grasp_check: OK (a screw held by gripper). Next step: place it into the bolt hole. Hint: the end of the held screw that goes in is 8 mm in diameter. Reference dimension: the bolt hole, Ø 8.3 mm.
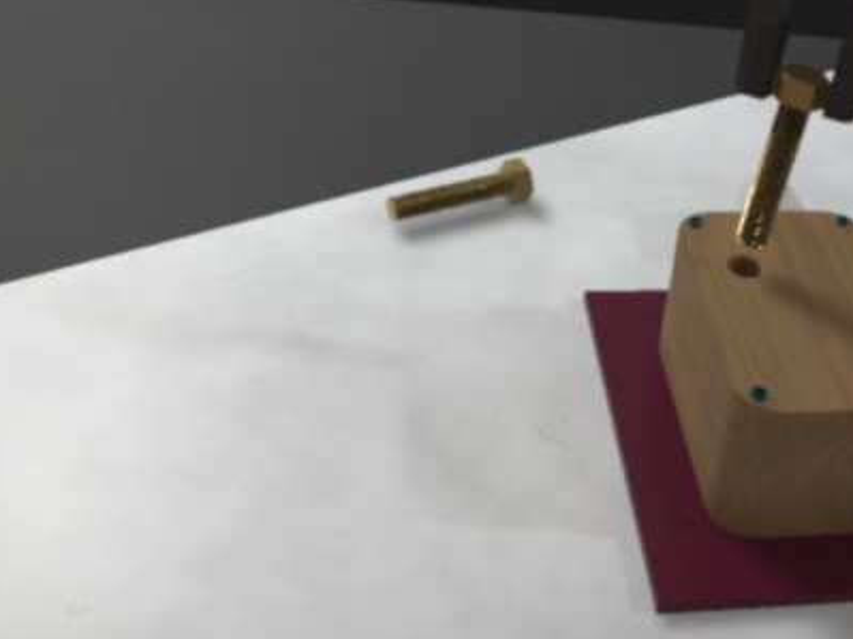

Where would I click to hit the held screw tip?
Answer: (751, 241)
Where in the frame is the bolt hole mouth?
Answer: (745, 266)
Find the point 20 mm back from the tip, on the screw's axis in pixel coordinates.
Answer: (774, 171)
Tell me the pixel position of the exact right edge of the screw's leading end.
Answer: (766, 245)
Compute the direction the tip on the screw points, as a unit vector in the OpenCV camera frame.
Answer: [-0.22, 0.88, 0.42]
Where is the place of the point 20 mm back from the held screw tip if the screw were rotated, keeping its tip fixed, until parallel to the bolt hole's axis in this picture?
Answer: (764, 173)
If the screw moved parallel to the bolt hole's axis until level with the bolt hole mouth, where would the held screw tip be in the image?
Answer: (746, 266)
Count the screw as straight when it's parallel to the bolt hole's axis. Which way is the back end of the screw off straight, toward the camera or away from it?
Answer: Away from the camera, by 7.2°.
